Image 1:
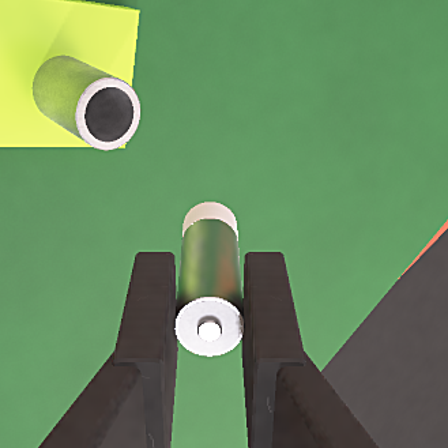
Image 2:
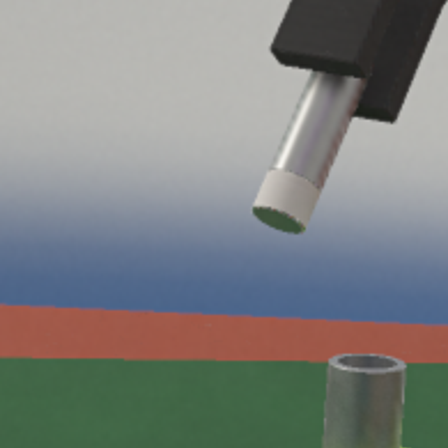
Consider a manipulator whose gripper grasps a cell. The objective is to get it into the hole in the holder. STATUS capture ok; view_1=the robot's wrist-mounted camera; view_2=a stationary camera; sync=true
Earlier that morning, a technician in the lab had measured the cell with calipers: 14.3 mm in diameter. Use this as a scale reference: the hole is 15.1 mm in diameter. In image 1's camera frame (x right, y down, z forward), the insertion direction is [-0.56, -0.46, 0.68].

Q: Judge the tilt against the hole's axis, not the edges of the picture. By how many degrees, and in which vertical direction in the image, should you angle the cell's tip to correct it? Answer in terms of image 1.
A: 19° down

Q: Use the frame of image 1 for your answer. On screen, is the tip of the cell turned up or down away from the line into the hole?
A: up

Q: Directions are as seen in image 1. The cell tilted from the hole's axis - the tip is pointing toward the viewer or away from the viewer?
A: away

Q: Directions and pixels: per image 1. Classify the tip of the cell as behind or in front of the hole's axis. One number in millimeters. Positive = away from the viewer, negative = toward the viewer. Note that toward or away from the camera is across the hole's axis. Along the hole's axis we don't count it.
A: 22

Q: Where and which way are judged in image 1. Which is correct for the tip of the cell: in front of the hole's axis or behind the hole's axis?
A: behind

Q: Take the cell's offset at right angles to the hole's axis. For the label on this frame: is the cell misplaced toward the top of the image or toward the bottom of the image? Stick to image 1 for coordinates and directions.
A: Bottom

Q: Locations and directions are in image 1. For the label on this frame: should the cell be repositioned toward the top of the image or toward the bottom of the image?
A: Top
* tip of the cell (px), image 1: [210, 226]
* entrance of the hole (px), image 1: [109, 115]
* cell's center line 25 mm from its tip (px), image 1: [209, 270]
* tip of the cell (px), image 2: [277, 221]
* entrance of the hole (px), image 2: [367, 362]
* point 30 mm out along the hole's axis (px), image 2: [375, 247]
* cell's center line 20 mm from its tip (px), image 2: [306, 153]
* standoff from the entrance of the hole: 35 mm
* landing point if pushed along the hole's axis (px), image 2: [269, 354]
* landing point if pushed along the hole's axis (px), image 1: [145, 184]
